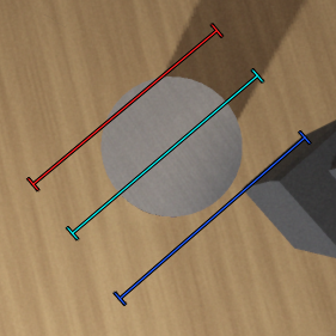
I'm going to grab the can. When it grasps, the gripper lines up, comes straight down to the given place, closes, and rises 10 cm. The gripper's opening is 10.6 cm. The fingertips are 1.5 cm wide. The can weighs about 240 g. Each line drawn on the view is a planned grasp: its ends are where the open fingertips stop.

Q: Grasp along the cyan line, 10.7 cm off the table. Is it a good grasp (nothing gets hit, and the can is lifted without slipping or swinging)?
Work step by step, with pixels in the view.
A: Open fingertips: (72, 233) and (257, 75)
Way in: clear.
The fingers overlap it by 2.7 cm from their tips.
Width at the pads: 5.2 cm
Once gripped, the pads press on it head-on.
Weight: about 240 g
Center of mass: (164, 164), 0.1 cm horizontally from the middle of where it's gripped
The pads can hold that.
Answer: Yes
